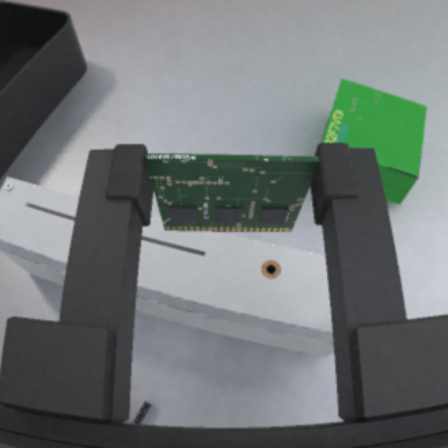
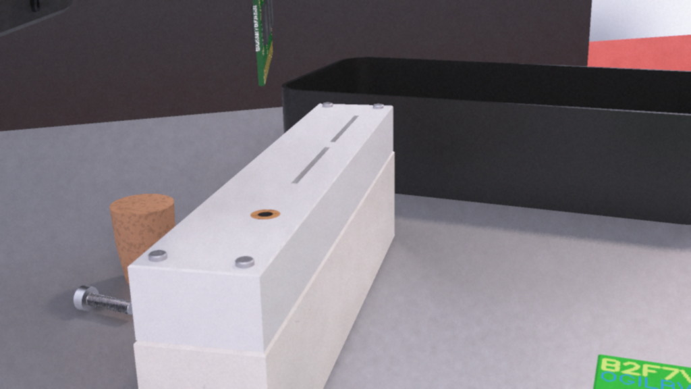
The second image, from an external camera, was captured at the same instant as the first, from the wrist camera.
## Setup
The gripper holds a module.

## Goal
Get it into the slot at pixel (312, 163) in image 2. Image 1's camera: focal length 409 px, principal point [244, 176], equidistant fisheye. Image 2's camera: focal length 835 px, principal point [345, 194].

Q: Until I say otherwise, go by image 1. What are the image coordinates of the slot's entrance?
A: [157, 242]
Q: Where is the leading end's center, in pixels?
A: [228, 230]
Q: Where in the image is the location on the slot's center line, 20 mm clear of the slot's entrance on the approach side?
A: [149, 222]
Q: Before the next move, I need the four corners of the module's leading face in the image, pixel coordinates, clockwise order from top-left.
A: [165, 226], [290, 228], [290, 232], [165, 231]
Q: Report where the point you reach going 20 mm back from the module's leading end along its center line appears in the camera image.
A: [230, 203]
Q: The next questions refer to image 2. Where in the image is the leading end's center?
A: [266, 68]
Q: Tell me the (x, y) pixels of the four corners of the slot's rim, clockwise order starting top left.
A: [324, 146], [330, 147], [297, 183], [290, 183]
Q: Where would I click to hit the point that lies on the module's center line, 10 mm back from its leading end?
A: [264, 33]
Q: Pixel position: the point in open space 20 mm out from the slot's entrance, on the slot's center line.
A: [310, 106]
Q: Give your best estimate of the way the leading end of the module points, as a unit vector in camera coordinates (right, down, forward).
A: [0.03, 0.93, 0.36]
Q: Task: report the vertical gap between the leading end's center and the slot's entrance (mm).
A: 38.4
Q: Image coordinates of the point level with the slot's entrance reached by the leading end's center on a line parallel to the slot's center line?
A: [272, 194]
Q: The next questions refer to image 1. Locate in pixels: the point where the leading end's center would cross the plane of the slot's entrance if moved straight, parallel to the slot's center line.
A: [230, 267]
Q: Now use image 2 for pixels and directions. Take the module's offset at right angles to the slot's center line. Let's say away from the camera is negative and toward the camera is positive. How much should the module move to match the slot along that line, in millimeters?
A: -31.6 mm
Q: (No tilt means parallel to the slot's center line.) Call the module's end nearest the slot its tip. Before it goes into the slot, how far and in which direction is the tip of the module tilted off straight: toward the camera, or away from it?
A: 3° away from the camera
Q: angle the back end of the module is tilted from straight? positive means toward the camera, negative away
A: +3°
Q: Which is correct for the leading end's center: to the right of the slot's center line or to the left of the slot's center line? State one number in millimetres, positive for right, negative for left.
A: -12.9
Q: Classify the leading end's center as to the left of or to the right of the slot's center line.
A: left
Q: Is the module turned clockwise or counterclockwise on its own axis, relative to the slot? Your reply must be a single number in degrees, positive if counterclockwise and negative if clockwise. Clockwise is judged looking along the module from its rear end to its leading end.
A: 15
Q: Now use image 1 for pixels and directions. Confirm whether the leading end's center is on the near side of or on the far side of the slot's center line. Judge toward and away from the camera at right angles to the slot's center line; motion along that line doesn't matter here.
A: near side
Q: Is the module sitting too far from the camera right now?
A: No
